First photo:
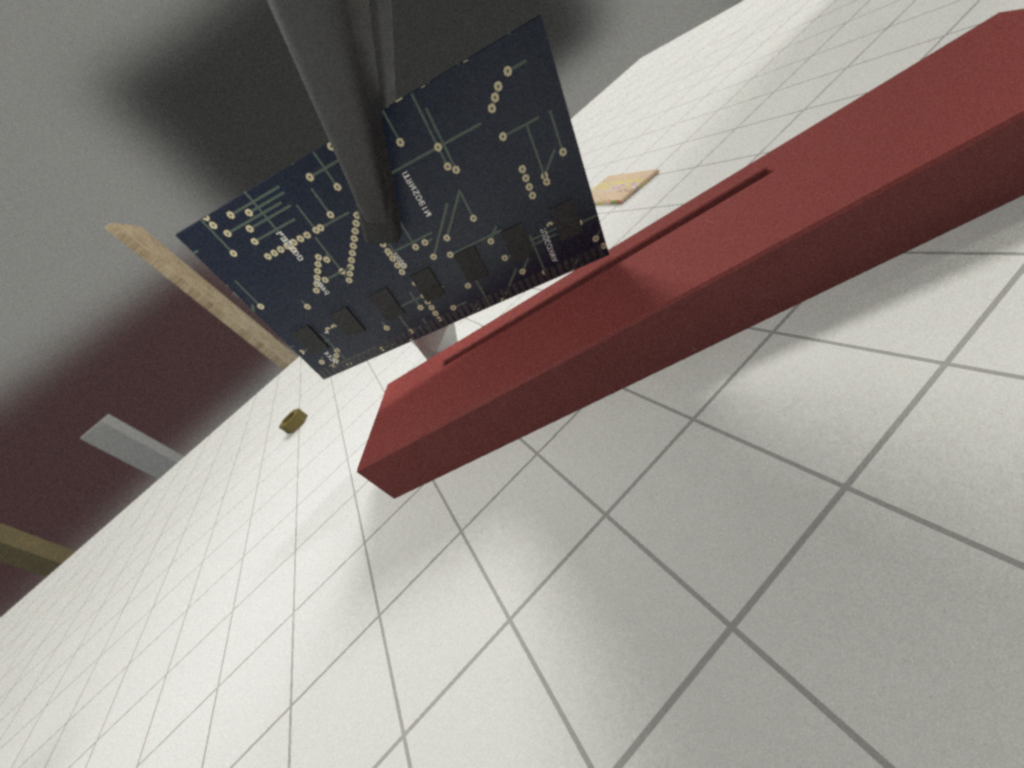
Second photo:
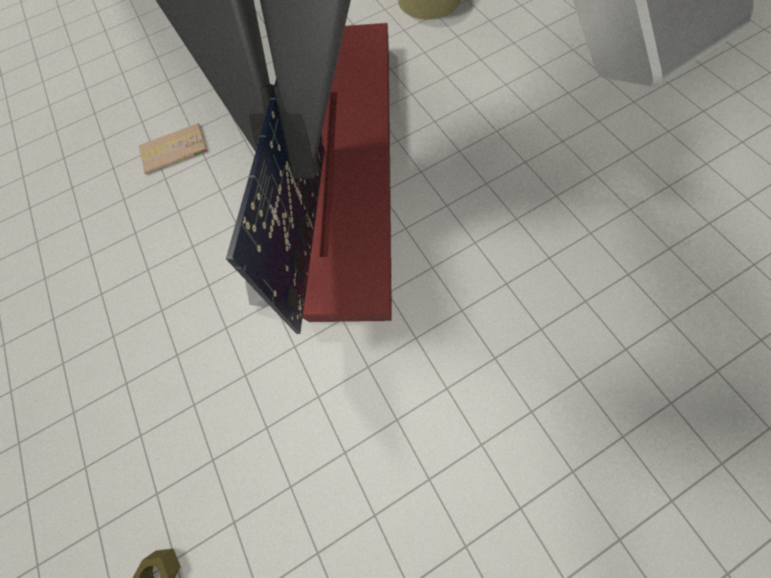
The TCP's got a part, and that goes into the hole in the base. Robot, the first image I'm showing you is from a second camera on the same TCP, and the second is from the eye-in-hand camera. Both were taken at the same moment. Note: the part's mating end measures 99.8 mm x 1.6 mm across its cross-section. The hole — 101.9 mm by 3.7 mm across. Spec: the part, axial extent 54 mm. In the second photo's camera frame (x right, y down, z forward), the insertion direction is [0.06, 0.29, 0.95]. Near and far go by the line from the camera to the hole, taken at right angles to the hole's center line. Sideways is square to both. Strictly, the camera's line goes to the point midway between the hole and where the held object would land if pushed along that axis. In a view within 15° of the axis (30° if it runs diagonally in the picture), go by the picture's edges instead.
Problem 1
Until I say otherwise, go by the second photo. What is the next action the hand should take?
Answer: Tilt the part's rear end 7 deg left and 7 deg closer to the camera, pivoting on its bottom. Shift the part 19.0 mm right and 35.5 mm farther from the camera. Then slide it straight in.
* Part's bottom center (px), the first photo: [453, 322]
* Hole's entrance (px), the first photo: [583, 279]
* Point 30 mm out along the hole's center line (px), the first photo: [529, 181]
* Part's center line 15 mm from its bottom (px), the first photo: [427, 281]
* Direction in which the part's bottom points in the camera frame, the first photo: [0.41, 0.68, 0.61]
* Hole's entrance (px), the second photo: [329, 165]
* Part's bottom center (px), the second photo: [312, 226]
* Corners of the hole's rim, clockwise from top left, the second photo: [330, 92], [337, 91], [327, 254], [319, 255]
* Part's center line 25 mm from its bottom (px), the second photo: [297, 184]
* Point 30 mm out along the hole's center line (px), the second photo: [311, 115]
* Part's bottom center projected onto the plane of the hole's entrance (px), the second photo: [318, 235]
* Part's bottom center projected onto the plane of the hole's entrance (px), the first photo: [470, 342]
